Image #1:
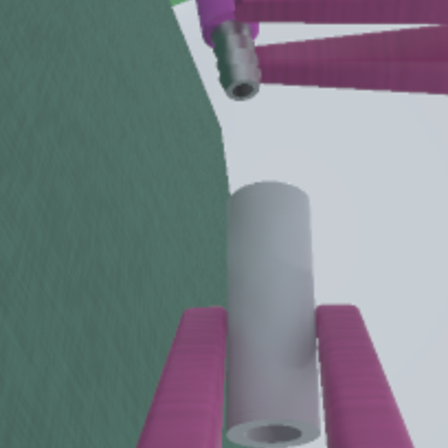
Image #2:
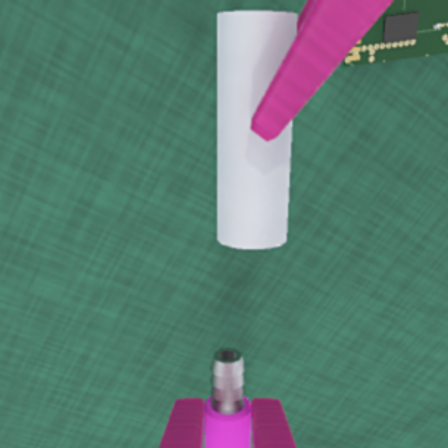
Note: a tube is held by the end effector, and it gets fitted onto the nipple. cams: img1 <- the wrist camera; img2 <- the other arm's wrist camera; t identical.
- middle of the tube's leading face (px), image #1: (268, 202)
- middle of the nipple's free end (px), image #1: (242, 90)
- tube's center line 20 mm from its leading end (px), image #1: (271, 317)
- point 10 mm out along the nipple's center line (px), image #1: (252, 136)
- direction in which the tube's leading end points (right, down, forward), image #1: [-0.02, -0.87, 0.49]
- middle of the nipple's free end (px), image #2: (227, 355)
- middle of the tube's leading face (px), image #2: (251, 240)
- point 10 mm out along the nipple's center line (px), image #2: (227, 314)
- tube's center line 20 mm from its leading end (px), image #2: (254, 128)
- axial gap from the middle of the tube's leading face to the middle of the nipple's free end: 26.1 mm
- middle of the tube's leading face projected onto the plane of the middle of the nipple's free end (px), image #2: (249, 355)
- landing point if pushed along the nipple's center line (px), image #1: (242, 74)
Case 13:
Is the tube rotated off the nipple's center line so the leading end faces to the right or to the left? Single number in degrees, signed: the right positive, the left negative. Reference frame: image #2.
0
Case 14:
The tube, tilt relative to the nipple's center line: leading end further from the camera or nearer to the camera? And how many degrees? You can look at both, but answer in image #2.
nearer, 9°
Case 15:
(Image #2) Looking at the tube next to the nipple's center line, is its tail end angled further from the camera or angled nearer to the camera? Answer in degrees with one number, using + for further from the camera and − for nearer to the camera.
9
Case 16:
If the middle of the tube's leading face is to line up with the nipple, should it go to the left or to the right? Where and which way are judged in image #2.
left
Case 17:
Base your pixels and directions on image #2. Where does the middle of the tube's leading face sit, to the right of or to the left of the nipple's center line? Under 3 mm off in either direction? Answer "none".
right
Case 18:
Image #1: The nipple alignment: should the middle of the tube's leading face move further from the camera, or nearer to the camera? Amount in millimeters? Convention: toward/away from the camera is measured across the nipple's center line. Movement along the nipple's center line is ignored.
further, 4.5 mm
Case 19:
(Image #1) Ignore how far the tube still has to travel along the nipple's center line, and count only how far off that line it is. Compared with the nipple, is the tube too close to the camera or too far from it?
Too close
